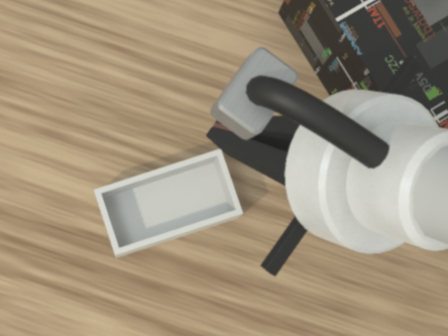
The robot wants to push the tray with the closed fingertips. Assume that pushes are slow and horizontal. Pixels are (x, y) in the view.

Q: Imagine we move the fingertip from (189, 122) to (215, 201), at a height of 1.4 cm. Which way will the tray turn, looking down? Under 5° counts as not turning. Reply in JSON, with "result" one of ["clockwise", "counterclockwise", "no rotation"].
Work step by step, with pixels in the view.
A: In the view, it goes mostly down.
The center of mass is at (167, 204).
The push's line passes right of the center of mass.
Pushing down, right of the center of mass, turns it clockwise.
Answer: {"result": "clockwise"}
